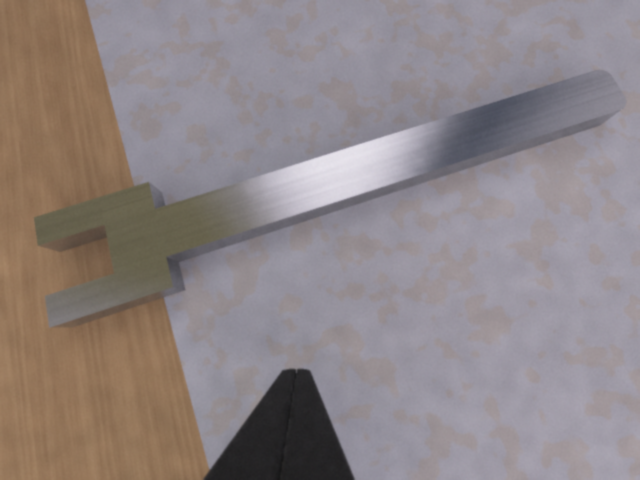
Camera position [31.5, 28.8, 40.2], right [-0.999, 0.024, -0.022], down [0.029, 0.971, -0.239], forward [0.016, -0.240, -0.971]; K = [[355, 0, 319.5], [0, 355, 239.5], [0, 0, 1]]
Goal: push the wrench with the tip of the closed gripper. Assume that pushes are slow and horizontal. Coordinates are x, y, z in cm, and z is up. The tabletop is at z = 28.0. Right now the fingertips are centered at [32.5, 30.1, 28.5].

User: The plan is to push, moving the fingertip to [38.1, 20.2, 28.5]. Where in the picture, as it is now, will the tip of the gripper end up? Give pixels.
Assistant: [147, 100]

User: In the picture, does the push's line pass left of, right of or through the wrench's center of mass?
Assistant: Left of it

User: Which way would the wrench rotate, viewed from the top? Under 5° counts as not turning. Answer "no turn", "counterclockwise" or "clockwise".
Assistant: clockwise

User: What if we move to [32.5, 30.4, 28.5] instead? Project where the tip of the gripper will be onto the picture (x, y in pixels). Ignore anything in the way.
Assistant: [296, 383]
